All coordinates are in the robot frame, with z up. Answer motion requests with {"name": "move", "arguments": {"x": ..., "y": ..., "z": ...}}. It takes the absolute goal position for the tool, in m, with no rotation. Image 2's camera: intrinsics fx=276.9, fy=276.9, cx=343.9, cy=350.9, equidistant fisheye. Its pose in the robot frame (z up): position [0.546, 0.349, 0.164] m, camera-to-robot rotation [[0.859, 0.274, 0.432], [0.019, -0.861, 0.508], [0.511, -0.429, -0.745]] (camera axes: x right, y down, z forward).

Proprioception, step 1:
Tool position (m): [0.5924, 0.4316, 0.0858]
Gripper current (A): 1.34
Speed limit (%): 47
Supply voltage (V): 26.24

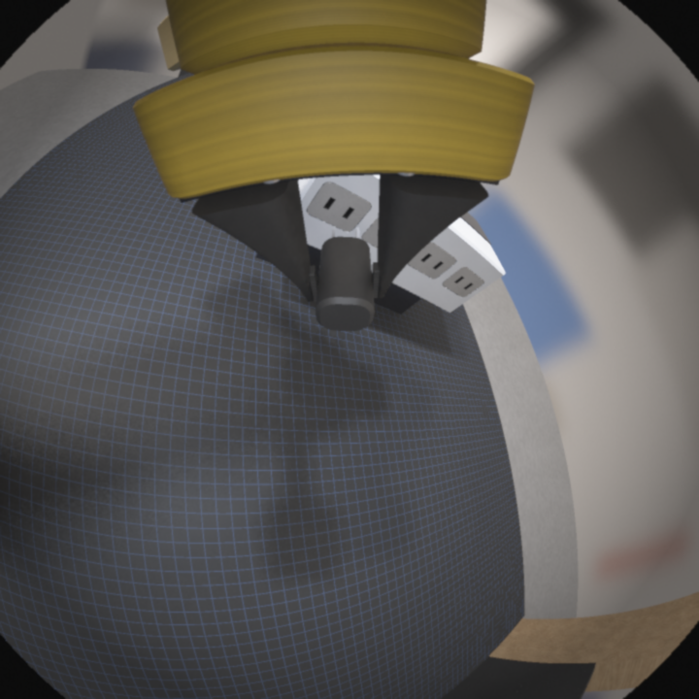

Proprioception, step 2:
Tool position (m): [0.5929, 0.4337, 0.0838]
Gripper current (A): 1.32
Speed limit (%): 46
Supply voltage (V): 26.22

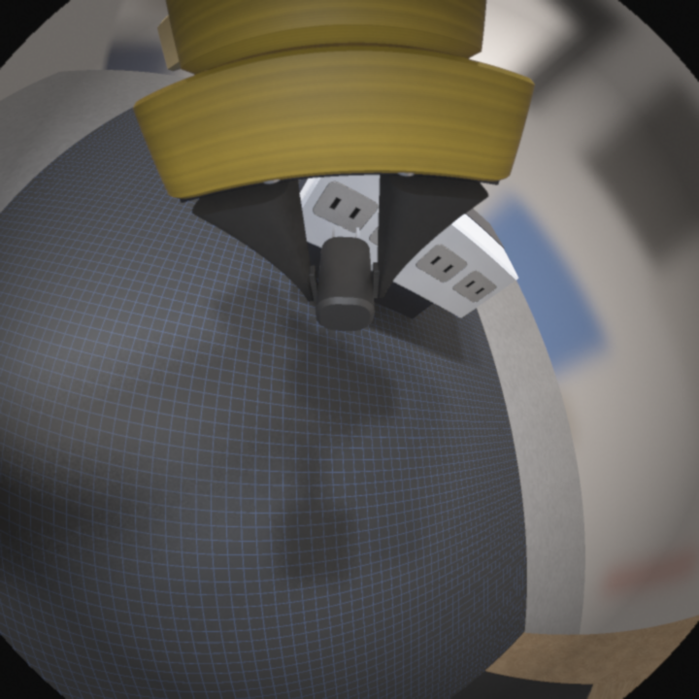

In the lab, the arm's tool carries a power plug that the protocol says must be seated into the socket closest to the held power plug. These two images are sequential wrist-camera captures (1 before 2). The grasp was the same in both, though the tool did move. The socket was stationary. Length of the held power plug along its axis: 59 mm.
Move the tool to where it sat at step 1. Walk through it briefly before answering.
Now at [0.5929, 0.4337, 0.0838]
Move by [-0.0005, -0.0021, 0.0020]
x: 0.5929 - 0.0005 = 0.5924
y: 0.4337 - 0.0021 = 0.4316
z: 0.0838 + 0.0020 = 0.0858
=> {"name": "move", "arguments": {"x": 0.5924, "y": 0.4316, "z": 0.0858}}

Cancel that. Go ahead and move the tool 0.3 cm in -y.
{"name": "move", "arguments": {"x": 0.5929, "y": 0.4307, "z": 0.0838}}
